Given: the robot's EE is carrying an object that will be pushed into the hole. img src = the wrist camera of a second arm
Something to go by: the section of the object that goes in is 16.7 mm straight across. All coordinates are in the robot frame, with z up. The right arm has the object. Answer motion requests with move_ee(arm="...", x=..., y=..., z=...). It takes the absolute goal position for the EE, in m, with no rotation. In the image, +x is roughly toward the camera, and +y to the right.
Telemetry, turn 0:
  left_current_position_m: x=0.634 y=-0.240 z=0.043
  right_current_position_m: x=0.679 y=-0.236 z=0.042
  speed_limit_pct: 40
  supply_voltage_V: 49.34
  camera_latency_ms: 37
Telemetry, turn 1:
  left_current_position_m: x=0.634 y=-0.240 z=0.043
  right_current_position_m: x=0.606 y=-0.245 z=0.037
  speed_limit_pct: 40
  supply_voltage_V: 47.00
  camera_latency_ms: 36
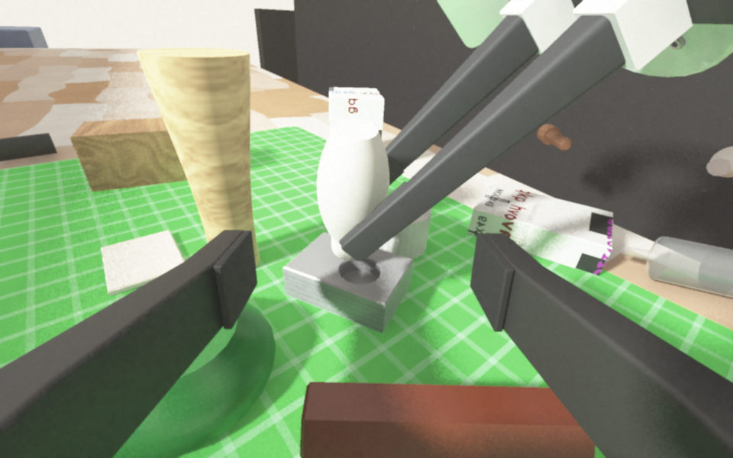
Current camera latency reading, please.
36 ms
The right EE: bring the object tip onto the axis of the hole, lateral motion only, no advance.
move_ee(arm="right", x=0.614, y=-0.241, z=0.037)
